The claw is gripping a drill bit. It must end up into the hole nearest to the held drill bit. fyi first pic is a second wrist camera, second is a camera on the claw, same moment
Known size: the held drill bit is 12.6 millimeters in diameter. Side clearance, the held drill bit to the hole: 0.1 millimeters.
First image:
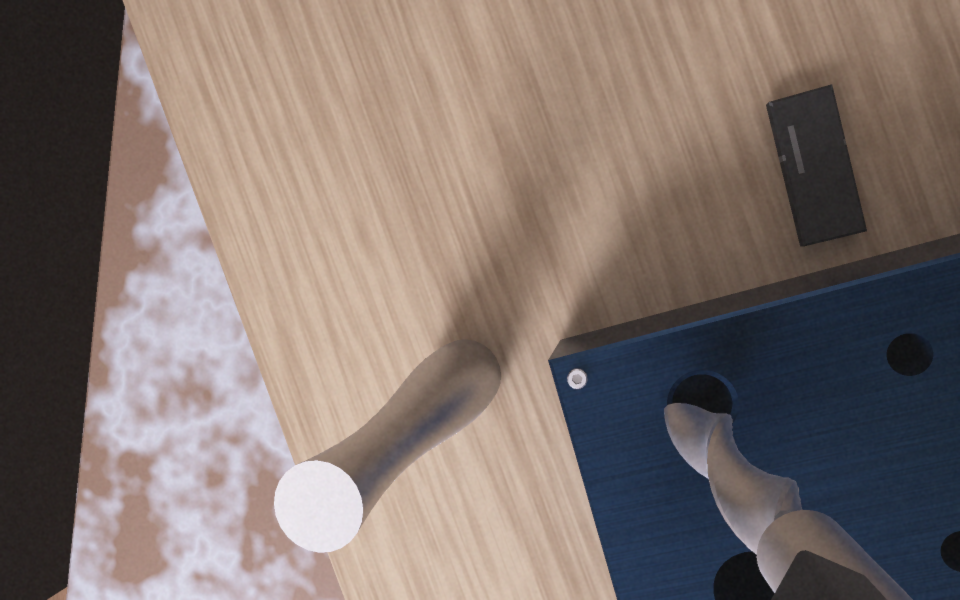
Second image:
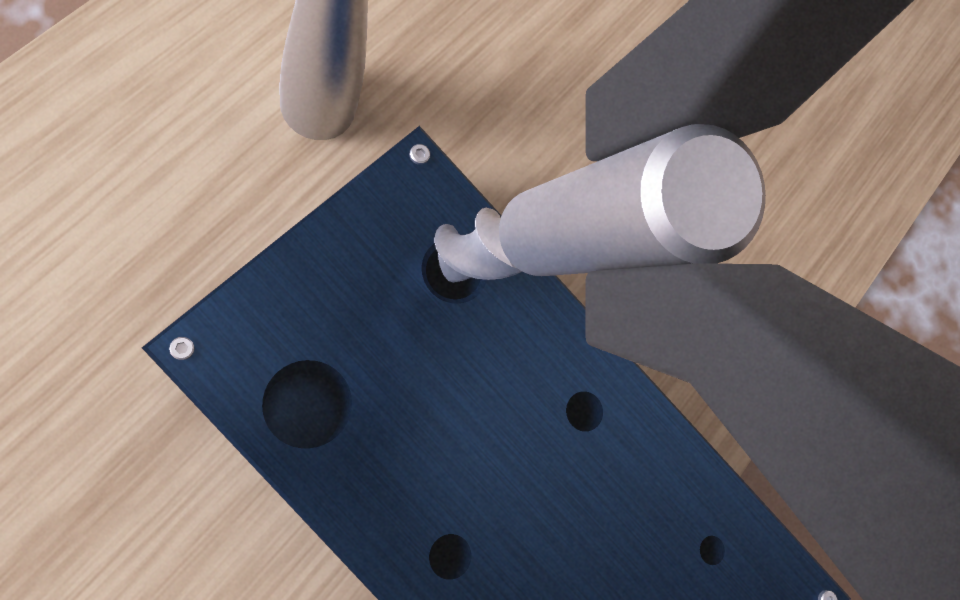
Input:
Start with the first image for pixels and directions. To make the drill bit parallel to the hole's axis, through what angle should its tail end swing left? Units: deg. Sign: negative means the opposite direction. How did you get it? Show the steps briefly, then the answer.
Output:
Leading end at (691, 418)
50 mm back along its center line: (783, 529)
If it were straight, that would be at (720, 498)
The difference has a component of 65.2 px right
At about 7.1 px/mm, that's 65.2 / 7.1 = 9.2 mm
Its tail end leans asin(9.2 / 50) = 11° that way, so its leading end points left
Answer: 11
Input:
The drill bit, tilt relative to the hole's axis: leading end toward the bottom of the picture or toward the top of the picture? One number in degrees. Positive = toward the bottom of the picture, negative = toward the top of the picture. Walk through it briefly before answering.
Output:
Leading end at (691, 418)
50 mm back along its center line: (783, 529)
If it were straight, that would be at (720, 498)
The difference has a component of 28.9 px toward the bottom of the picture
At about 6.58 px/mm, that's 28.9 / 6.58 = 4.4 mm
Its tail end leans asin(4.4 / 50) = 5° that way, so its leading end points toward the top of the picture
Answer: -5
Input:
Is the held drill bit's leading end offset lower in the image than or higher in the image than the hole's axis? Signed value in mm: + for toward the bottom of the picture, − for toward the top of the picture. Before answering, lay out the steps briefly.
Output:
Leading end at (691, 418), hole at (702, 404)
Gap along the axis ≈ 7.2 mm
Pushed straight in, it lands at (688, 410)
Its miss has a component of 6.9 px toward the bottom of the picture
Scale that way ≈ 4.46 px/mm
Offset = 6.9 / 4.46 = 1.5 mm
Answer: 1.5
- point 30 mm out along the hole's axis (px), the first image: (718, 440)
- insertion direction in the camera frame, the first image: [0.18, -0.08, 0.98]
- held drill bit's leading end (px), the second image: (450, 253)
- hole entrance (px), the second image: (455, 270)
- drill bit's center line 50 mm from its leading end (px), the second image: (525, 235)
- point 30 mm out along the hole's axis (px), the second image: (492, 232)
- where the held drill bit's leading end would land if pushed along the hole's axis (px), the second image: (443, 261)
